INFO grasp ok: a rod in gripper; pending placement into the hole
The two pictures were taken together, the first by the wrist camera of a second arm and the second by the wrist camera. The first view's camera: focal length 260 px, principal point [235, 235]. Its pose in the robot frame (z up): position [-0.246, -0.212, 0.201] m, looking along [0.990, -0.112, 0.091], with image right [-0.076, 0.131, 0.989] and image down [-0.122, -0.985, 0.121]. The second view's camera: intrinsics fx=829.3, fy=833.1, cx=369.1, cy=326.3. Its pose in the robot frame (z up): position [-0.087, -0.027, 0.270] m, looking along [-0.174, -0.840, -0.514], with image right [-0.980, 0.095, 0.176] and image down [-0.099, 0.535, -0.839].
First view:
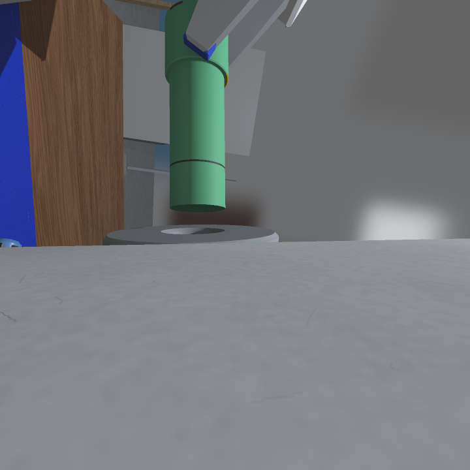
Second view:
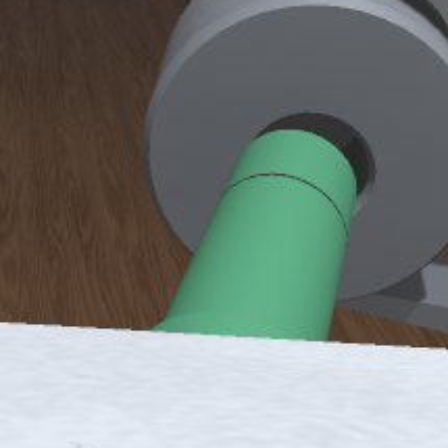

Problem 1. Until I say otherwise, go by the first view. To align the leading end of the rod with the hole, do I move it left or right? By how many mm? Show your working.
Leading end at [198, 208], hole at [193, 230]
Gap along the axis ≈ 11.7 mm
Pushed straight in, it lands at [198, 229]
Its miss has a component of 4.9 px right
Scale that way ≈ 1.85 px/mm
Offset = 4.9 / 1.85 = 2.6 mm
Final answer: left, 2.6 mm
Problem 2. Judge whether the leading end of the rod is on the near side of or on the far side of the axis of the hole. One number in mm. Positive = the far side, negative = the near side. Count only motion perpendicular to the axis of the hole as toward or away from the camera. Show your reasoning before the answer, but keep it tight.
The first view: leading end at [198, 208], hole at [193, 230]
The second view: leading end at [295, 187], hole at [309, 174]
Let g be the gap along the axis, d the offset away from the first view's camera, and s the offset to the right in the first view
s ≈ 2.6 mm
In the first view it looks 12.0 mm out along the axis: 0.99 g + 0.1 d = 12.0
In the second view it looks -3.7 mm across the axis (right is positive): -1.0 d + 0.09 s = -3.7
Solving: g = 11.7 mm, d = 3.9 mm
Final answer: 3.9
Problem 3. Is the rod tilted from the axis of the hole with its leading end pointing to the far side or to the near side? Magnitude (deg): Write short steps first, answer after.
If it were straight, the rod would be seen about 89° from end-on
It's seen about 98° from end-on
Its rear end leans 98 - 89 = 9° to the far side, so its leading end points to the near side
Final answer: near side, 9°
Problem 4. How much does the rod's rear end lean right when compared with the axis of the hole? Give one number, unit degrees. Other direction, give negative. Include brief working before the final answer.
Leading end at [198, 208]
50 mm back along its center line: [197, 119]
If it were straight, that would be at [196, 112]
The difference has a component of 1.3 px right
At about 1.87 px/mm, that's 1.3 / 1.87 = 0.7 mm
Its rear end leans asin(0.7 / 50) = 1° that way, so its leading end points left
Final answer: 1
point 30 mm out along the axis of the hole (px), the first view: [192, 173]
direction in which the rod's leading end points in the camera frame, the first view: [0.01, 1.00, -0.04]
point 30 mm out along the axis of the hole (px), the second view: [312, 240]
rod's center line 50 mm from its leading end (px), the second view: [254, 312]
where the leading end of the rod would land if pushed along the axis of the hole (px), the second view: [295, 164]
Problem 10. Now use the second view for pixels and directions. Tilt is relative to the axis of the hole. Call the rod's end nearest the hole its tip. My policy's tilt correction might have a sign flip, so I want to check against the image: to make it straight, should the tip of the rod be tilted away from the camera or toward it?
The tip should be tilted toward the camera.
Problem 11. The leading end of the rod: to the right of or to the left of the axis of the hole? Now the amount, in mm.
left, 3.7 mm
